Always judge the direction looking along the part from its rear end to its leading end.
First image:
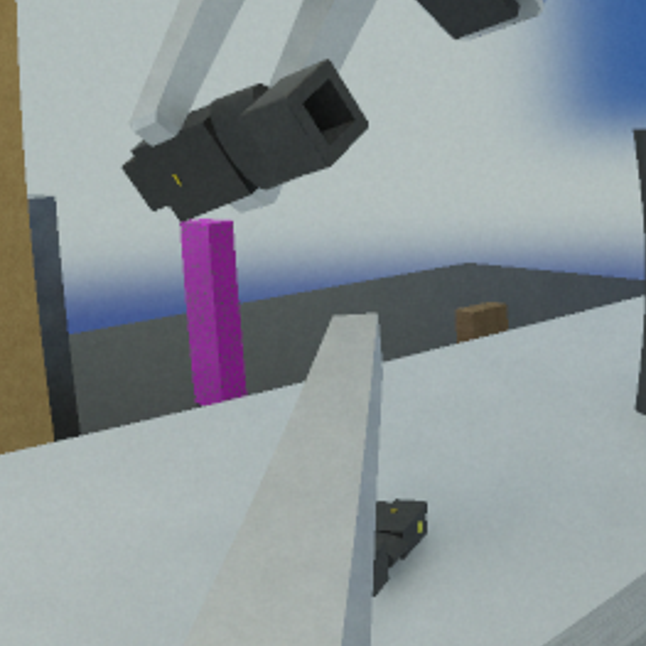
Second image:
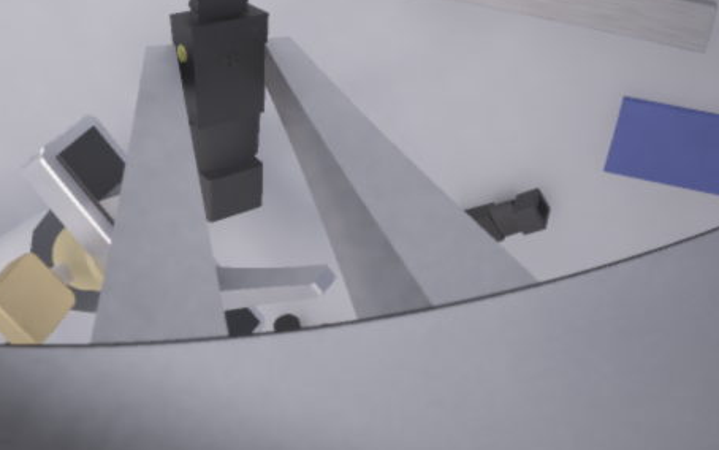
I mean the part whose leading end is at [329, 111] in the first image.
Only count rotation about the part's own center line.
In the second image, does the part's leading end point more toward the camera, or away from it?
away
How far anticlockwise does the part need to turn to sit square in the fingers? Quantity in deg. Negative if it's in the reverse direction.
-21
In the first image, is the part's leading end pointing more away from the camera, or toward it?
toward
